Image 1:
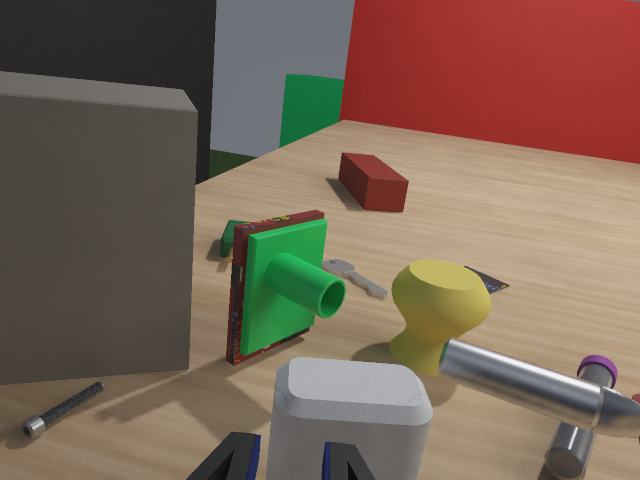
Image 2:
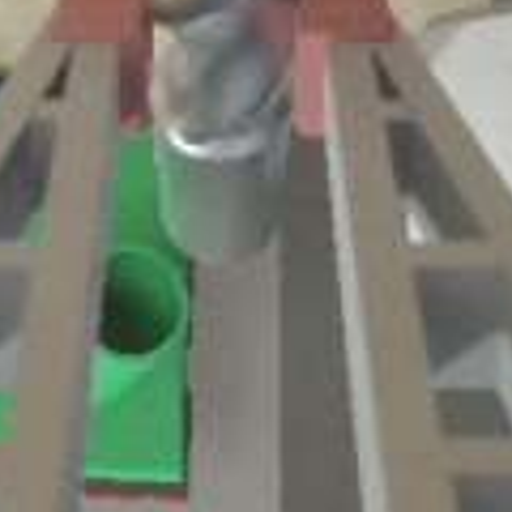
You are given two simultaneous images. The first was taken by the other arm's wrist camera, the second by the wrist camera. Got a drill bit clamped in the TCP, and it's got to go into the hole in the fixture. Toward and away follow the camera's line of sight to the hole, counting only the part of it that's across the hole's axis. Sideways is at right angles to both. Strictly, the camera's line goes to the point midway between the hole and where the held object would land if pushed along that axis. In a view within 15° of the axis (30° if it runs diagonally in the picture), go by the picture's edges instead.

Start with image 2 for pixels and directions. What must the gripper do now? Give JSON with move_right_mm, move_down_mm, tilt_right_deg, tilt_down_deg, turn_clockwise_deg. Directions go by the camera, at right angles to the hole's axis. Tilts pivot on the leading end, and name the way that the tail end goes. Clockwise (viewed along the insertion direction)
{"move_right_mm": 0.0, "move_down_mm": 0.0, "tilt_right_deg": 15, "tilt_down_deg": -1, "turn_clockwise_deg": 0}
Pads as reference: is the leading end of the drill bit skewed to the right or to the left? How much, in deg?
0°
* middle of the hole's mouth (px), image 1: (332, 299)
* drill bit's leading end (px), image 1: (442, 355)
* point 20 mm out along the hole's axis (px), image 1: (377, 322)
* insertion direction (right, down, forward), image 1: [-0.74, -0.32, 0.60]
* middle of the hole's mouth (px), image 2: (130, 302)
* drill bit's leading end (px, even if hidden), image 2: (221, 209)
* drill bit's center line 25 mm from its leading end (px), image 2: (221, 142)
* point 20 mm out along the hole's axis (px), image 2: (168, 264)
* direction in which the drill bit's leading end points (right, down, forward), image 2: [0.00, 0.36, 0.93]
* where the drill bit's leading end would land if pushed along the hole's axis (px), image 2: (130, 302)
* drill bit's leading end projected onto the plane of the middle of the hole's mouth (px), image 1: (332, 299)
